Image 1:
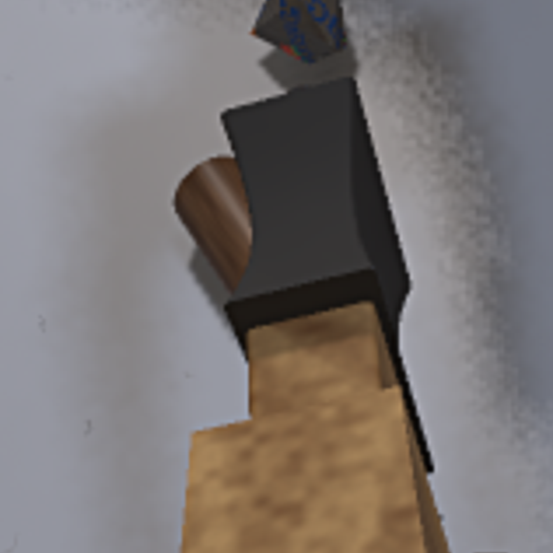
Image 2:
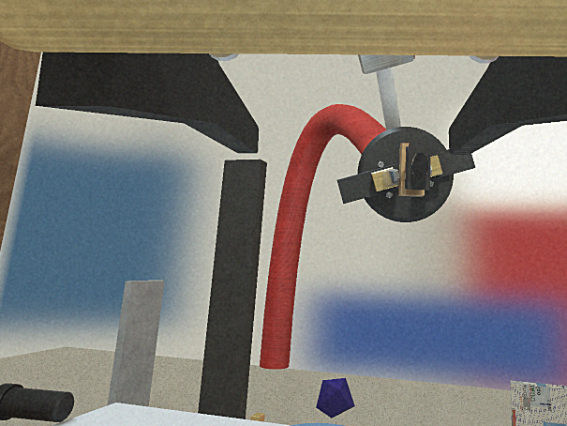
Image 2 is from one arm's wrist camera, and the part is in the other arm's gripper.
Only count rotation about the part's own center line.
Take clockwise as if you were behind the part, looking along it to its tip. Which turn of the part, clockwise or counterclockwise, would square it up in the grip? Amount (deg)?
Clockwise, 17°
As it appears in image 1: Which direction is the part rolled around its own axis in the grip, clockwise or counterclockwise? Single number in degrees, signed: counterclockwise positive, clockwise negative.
17
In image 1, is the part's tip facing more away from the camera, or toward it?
Away
